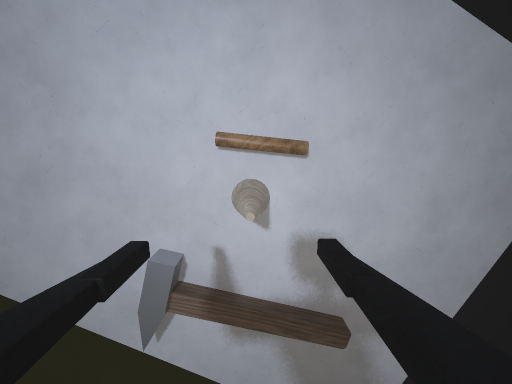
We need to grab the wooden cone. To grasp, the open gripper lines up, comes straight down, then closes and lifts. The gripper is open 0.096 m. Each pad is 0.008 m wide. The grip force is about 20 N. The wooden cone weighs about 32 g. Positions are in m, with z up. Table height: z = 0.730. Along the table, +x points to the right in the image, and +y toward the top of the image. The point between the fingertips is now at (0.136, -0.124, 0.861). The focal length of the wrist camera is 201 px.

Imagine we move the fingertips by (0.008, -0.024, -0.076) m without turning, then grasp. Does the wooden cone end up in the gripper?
No.

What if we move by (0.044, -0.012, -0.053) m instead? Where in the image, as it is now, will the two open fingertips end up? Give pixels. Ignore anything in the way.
(234, 233) and (347, 231)

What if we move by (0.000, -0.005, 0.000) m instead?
(150, 256) and (316, 254)

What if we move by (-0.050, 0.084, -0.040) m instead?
(93, 110) and (233, 110)
